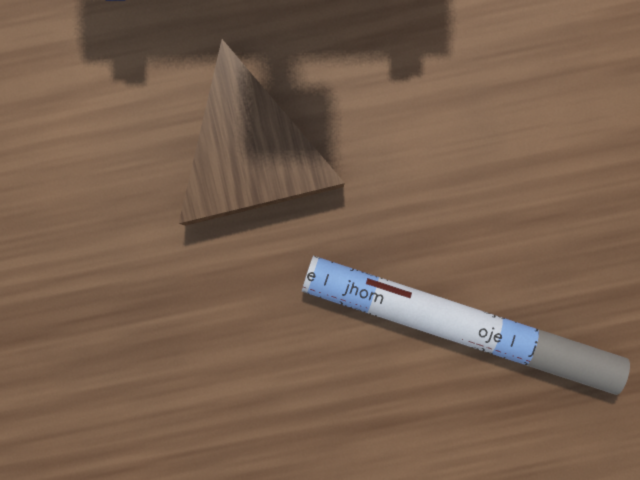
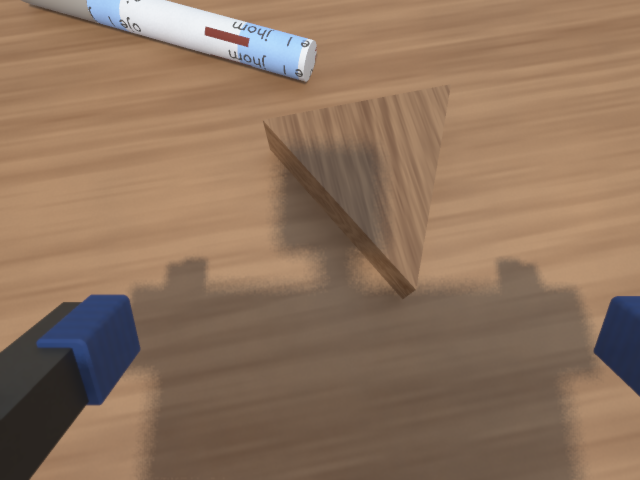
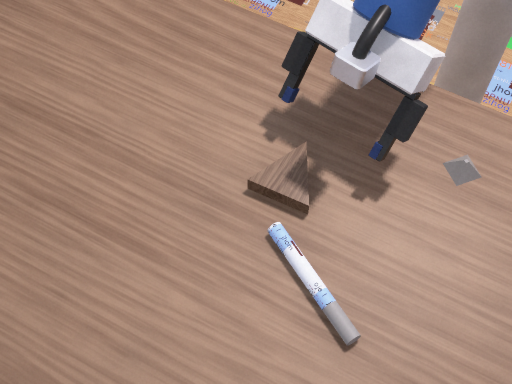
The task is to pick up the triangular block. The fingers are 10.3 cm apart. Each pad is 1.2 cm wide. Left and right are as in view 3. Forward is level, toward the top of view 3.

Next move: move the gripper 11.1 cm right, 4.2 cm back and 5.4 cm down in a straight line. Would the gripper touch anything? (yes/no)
yes
